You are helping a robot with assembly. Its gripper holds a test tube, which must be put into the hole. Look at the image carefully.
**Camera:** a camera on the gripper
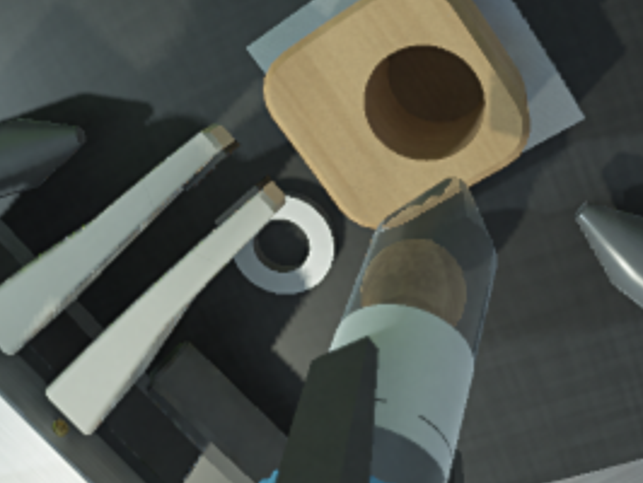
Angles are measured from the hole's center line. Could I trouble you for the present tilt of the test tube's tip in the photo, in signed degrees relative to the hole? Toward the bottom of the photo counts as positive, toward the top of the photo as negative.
-20°
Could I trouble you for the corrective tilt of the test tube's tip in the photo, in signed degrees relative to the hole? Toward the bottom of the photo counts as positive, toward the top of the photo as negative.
+20°
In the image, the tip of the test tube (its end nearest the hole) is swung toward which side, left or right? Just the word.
right
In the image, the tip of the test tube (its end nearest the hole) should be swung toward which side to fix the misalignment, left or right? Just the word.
left
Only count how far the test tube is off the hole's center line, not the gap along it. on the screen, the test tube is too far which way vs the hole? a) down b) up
a
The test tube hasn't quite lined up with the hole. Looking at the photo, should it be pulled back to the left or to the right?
It should be pulled back to the left.
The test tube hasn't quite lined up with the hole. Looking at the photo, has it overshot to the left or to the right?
It has overshot to the right.
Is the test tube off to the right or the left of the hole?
It's off to the right.
